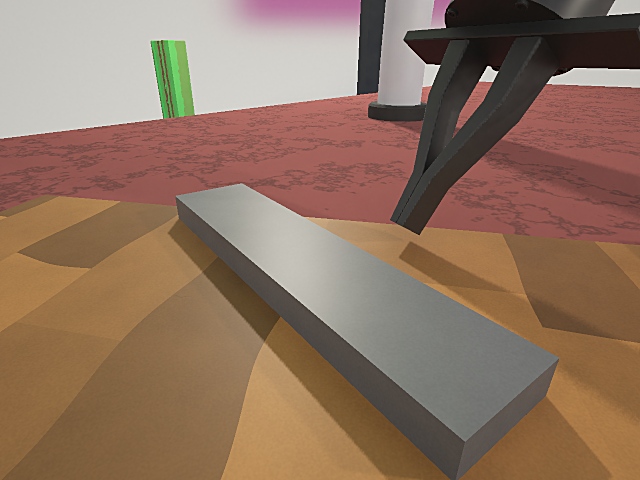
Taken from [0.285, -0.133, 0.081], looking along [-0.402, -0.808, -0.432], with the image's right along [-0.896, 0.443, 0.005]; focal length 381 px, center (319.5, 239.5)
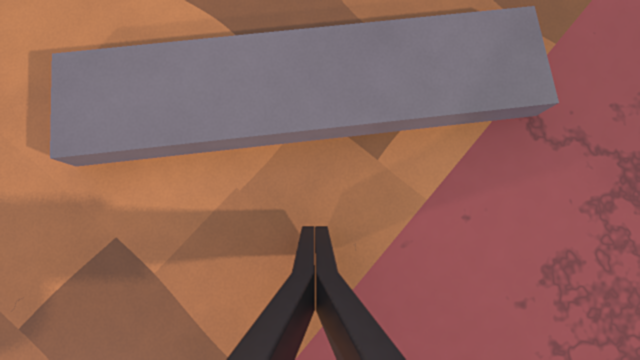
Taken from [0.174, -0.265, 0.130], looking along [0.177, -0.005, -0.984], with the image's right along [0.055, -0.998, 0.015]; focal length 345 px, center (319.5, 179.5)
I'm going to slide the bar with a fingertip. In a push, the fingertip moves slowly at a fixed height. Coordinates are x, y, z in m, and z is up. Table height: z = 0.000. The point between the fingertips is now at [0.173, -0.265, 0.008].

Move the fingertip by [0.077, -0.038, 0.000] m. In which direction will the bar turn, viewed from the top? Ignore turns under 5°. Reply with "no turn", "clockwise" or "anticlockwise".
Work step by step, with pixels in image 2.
The push goes from [314, 243] to [422, 48].
In image 2, it goes mostly up.
The center of mass is at [305, 86].
The push's line passes right of the center of mass.
Pushing up, right of the center of mass, turns it counterclockwise.
Answer: anticlockwise
